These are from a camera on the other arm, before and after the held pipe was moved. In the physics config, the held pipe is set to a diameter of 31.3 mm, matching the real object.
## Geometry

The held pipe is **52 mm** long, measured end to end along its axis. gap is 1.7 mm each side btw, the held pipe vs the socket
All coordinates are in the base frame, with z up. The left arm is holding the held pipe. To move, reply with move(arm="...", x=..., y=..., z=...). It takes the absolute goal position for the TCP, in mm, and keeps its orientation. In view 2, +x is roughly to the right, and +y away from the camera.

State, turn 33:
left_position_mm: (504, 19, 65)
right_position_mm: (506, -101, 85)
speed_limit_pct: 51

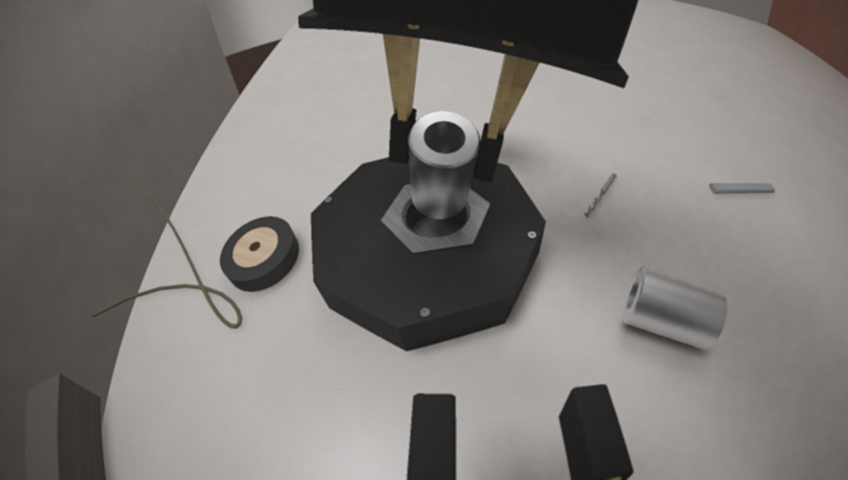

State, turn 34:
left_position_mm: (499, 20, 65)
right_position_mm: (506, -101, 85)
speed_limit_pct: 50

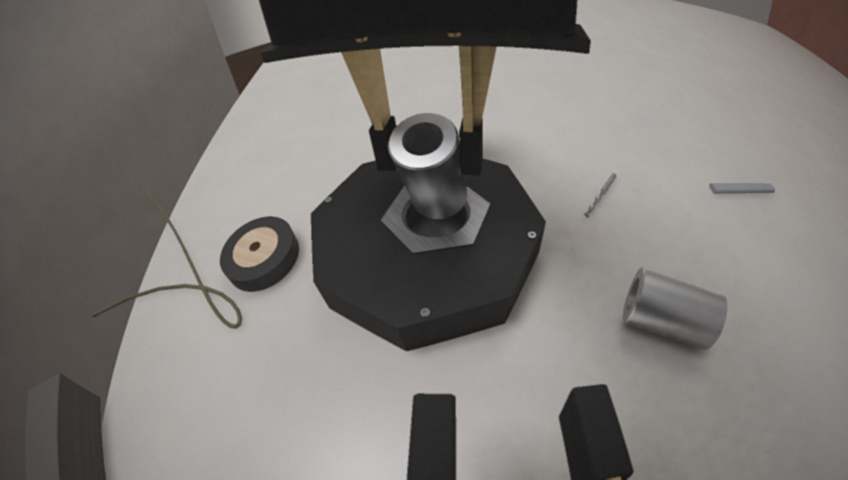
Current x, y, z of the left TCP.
(499, 20, 65)
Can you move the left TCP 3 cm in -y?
move(arm="left", x=499, y=-10, z=65)
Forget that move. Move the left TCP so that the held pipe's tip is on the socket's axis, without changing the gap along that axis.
move(arm="left", x=496, y=14, z=65)
